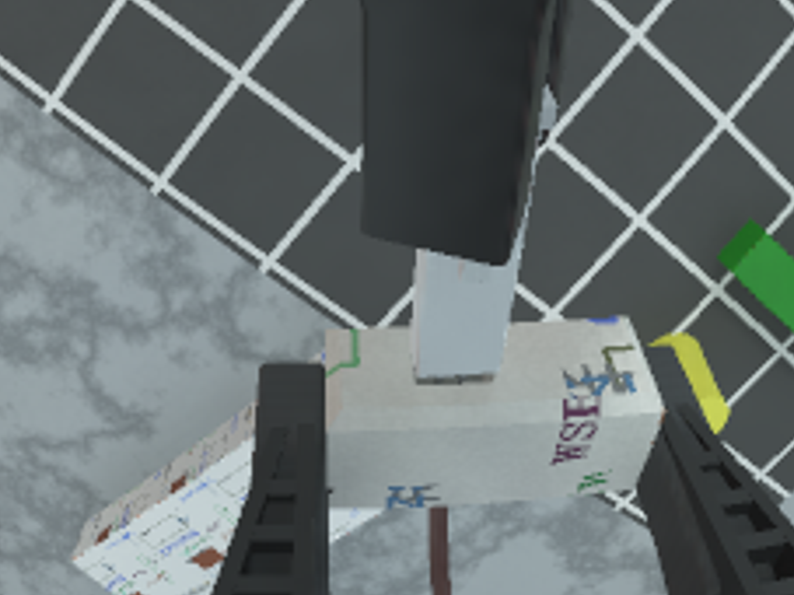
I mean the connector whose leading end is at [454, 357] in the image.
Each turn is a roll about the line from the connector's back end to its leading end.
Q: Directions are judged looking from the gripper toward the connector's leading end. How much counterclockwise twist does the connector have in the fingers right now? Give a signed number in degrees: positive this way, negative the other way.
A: 24
